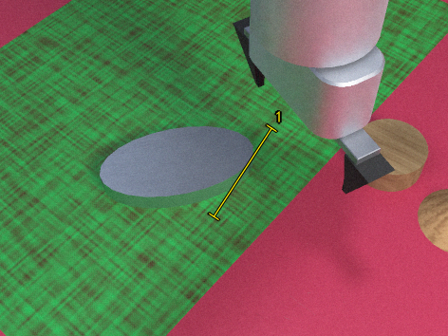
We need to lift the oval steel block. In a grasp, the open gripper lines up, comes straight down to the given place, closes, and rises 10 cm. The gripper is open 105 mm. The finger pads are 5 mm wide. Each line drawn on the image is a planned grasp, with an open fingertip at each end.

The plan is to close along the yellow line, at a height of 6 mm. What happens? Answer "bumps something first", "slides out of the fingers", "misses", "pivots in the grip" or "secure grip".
slides out of the fingers
